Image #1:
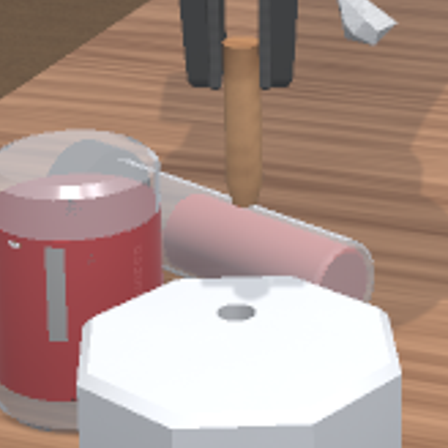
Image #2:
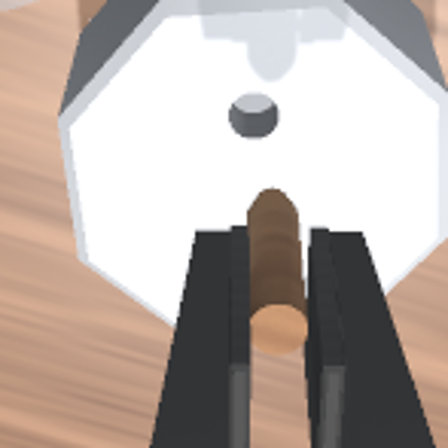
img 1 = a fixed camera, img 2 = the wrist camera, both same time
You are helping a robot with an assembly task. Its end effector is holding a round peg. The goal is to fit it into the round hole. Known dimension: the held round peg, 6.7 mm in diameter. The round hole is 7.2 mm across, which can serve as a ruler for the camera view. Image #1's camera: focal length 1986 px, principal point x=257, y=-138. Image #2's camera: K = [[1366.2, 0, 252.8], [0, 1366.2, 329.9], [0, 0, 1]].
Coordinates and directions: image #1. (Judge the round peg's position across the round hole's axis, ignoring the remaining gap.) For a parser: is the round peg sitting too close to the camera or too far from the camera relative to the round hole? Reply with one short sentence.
It is too close to the camera.

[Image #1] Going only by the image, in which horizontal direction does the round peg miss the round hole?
Rightward
